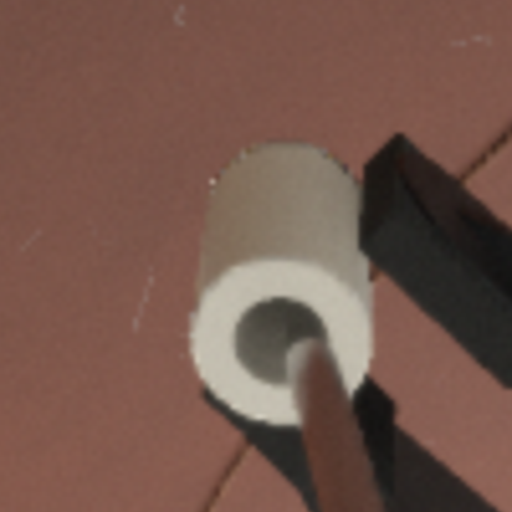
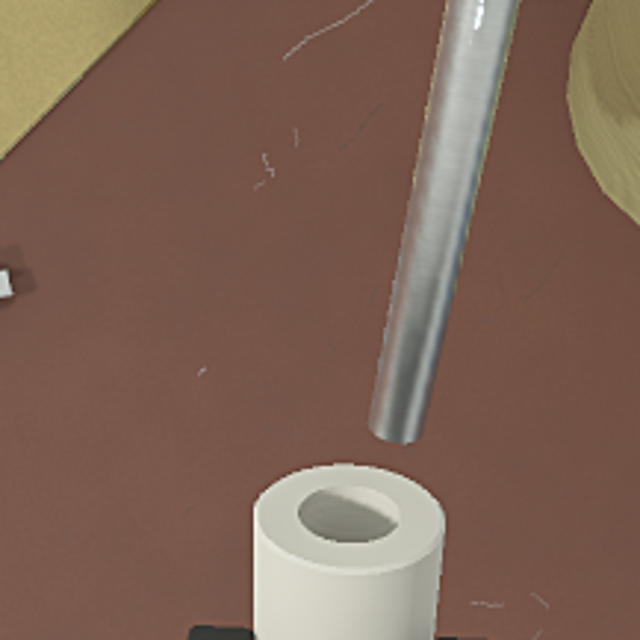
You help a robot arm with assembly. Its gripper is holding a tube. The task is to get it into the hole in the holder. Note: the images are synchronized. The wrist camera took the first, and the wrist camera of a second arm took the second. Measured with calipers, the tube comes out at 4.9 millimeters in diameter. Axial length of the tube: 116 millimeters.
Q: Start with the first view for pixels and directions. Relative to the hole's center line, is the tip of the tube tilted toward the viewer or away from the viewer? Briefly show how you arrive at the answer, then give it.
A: Tip at (311, 363)
20 mm back along its center line: (336, 452)
If it were straight, that would be at (309, 462)
The difference has a component of 10.1 px toward the viewer
At about 10.54 px/mm, that's 10.1 / 10.54 = 1.0 mm
Its tail end leans asin(1.0 / 20) = 3° that way, so its tip points away from the viewer
Answer: away
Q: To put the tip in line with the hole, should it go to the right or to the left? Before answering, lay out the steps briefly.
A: Tip at (311, 363), hole at (281, 342)
Gap along the axis ≈ 9.6 mm
Pushed straight in, it lands at (312, 322)
Its miss has a component of 30.0 px to the right
Scale that way ≈ 10.45 px/mm
Offset = 30.0 / 10.45 = 2.9 mm
Answer: left
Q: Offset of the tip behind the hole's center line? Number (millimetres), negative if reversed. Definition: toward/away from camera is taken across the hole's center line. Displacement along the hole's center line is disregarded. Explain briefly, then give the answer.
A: The first view: tip at (311, 363), hole at (281, 342)
The second view: tip at (396, 426), hole at (349, 513)
Let g be the gap along the axis, d the offset away from the first view's camera, and s the offset to the right in the first view
s ≈ 2.9 mm
In the first view it looks 1.8 mm out along the axis: 0.41 g + 0.91 d - 0.01 s = 1.8
In the second view it looks 7.6 mm out along the axis: 0.83 g - 0.37 d - 0.42 s = 7.6
Solving: g = 9.6 mm, d = -2.3 mm
Answer: -2.3
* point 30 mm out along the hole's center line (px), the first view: (275, 486)
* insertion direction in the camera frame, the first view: [-0.08, -0.55, 0.83]
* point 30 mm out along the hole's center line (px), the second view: (365, 184)
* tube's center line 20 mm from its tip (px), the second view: (441, 204)
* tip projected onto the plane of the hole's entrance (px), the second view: (389, 519)
